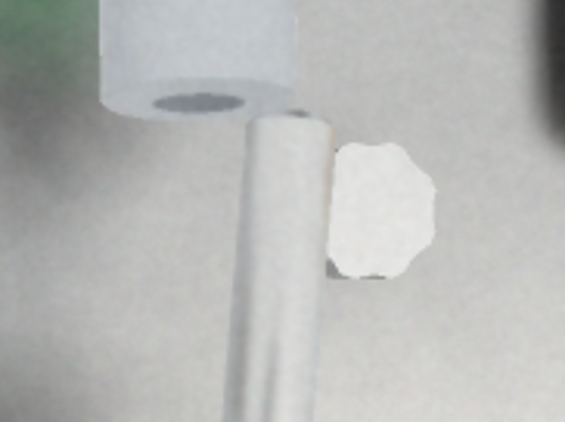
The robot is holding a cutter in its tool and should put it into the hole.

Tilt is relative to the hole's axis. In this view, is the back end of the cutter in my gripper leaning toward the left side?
Yes
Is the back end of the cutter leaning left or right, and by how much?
Left, 6°
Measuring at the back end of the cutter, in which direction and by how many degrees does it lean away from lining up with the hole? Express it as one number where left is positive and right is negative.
+6°
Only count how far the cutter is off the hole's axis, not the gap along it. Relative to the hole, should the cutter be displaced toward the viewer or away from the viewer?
Away from the viewer
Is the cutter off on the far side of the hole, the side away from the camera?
No
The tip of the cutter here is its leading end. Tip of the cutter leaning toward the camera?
No
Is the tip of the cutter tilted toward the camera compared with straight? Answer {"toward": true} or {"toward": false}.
{"toward": false}
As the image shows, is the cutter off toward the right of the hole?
Yes
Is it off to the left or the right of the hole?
right
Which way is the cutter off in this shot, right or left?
It's off to the right.
